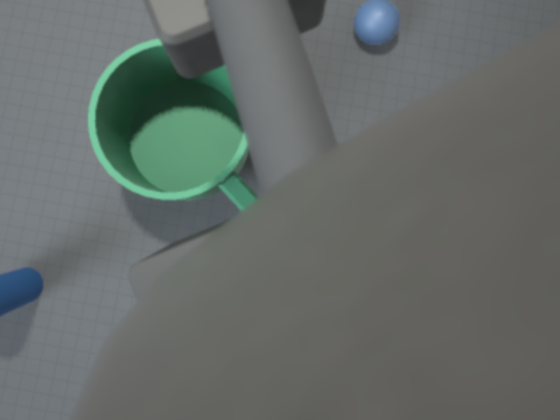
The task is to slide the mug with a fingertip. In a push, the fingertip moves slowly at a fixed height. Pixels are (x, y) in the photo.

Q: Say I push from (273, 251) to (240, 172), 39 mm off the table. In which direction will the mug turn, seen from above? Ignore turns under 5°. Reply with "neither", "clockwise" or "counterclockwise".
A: counterclockwise
